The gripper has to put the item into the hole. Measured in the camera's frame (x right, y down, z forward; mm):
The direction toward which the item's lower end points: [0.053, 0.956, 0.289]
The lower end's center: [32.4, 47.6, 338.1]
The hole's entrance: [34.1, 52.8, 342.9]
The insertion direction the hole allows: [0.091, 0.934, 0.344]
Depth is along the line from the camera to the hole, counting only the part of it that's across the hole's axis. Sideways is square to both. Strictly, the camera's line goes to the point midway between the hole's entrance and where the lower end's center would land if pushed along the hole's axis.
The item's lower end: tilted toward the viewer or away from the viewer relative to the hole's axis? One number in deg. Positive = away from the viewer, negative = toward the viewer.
-4
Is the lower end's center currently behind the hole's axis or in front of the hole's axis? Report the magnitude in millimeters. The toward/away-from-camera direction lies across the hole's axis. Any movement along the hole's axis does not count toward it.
2.8 mm in front
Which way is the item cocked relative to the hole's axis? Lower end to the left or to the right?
left
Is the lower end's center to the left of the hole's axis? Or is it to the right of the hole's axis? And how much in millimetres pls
1.0 mm left
